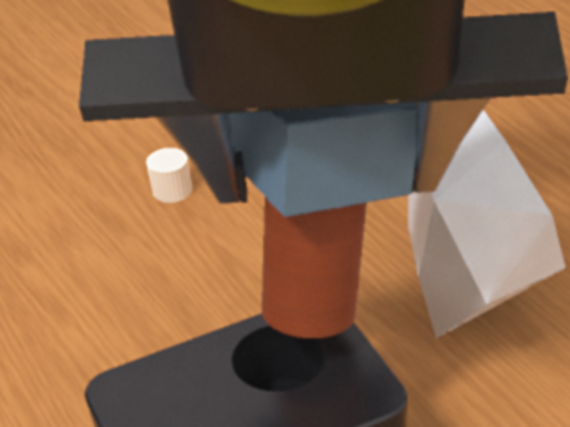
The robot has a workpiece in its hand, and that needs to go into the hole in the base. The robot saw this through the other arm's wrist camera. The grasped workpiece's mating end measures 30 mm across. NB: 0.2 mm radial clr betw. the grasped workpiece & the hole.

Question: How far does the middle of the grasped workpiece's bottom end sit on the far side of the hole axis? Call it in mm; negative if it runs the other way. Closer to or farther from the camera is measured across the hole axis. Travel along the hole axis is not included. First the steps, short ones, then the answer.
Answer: Tip at (308, 311), hole at (278, 357)
Gap along the axis ≈ 12.0 mm
Pushed straight in, it lands at (310, 338)
Its miss has a component of 15.3 px to the far side
Scale that way ≈ 2.17 px/mm
Offset = 15.3 / 2.17 = 7.1 mm
=> 7.1
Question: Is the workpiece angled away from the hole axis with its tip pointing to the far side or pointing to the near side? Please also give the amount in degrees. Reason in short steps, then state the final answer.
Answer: If it were straight, the workpiece would be seen about 48° from end-on
It's seen about 58° from end-on
Its top leans 58 - 48 = 10° to the far side, so its tip points to the near side
=> near side, 10°
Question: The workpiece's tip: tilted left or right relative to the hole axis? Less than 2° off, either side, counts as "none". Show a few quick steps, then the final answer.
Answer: Tip at (308, 311)
50 mm back along its center line: (318, 161)
If it were straight, that would be at (298, 177)
The difference has a component of 21.4 px right
At about 3.55 px/mm, that's 21.4 / 3.55 = 6.0 mm
Its top leans asin(6.0 / 50) = 7° that way, so its tip points left
=> left
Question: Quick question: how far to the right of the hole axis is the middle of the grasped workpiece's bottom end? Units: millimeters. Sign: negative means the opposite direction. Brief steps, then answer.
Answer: Tip at (308, 311), hole at (278, 357)
Gap along the axis ≈ 12.0 mm
Pushed straight in, it lands at (310, 338)
Its miss has a component of 33.5 px right
Scale that way ≈ 3.09 px/mm
Offset = 33.5 / 3.09 = 10.8 mm
=> 10.8
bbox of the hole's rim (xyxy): [231, 324, 325, 391]
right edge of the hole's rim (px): (325, 352)
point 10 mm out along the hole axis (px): (276, 334)
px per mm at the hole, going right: 3.1
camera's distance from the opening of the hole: 32.9 cm
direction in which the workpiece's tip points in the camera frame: [-0.05, 0.76, 0.65]
